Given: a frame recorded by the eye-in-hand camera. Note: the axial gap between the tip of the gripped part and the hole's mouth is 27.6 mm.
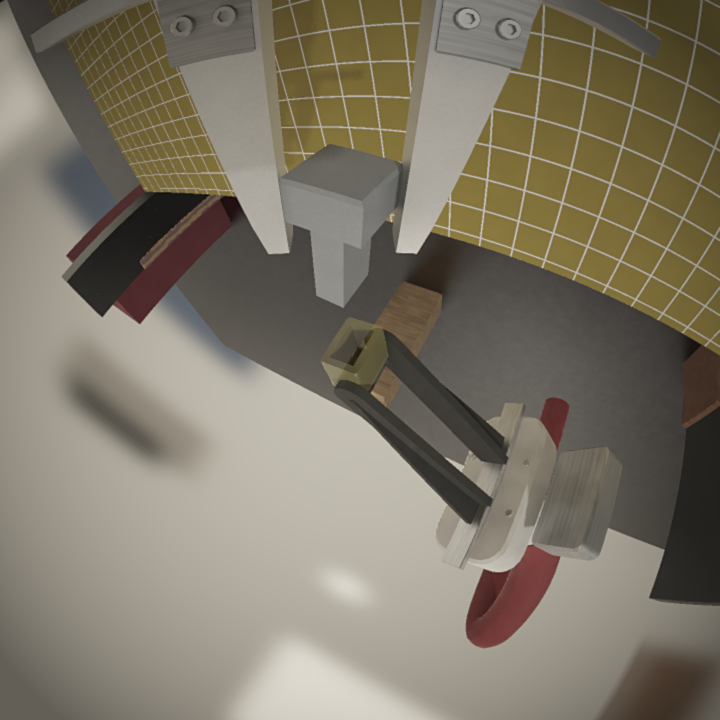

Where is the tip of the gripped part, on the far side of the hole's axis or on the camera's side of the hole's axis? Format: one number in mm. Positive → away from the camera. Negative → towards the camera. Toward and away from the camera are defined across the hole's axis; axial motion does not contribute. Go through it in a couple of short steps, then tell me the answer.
Tip at [342, 284], hole at [352, 343]
Gap along the axis ≈ 27.6 mm
Pushed straight in, it lands at [358, 333]
Its miss has a component of 8.2 px away from the camera
Scale that way ≈ 1.96 px/mm
Offset = 8.2 / 1.96 = 4.2 mm
Answer: +4.2
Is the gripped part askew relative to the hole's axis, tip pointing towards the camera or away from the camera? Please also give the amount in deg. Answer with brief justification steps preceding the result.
If it were straight, the gripped part would be seen about 48° from end-on
It's seen about 41° from end-on
Its back end leans 48 - 41 = 7° towards the camera, so its tip points away from the camera
Answer: Away, 7°
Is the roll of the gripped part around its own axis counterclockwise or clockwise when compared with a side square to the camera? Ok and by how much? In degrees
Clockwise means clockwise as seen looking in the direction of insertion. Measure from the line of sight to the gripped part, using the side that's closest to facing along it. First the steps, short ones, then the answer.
Across its tip, its midline runs from [330, 279] to [356, 290]
Square to the camera, that would run from [327, 284] to [358, 284]
So it's rolled about 30° clockwise
Answer: Clockwise, 30°
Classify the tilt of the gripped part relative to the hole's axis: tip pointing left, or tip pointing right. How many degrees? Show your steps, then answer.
Tip at [342, 284]
30 mm back along its center line: [343, 214]
If it were straight, that would be at [319, 211]
The difference has a component of 20.7 px right
At about 3.61 px/mm, that's 20.7 / 3.61 = 5.7 mm
Its back end leans asin(5.7 / 30) = 11° that way, so its tip points left
Answer: Left, 11°
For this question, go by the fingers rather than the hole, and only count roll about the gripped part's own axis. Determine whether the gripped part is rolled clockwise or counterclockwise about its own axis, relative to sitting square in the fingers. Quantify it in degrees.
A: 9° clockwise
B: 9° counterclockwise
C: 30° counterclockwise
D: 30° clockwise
D
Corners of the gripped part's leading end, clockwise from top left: [342, 263], [368, 274], [343, 307], [316, 295]
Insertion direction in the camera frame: [0.18, 0.52, 0.83]
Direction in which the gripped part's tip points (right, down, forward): [-0.04, 0.46, 0.89]
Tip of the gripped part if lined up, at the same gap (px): [335, 295]
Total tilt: 14°
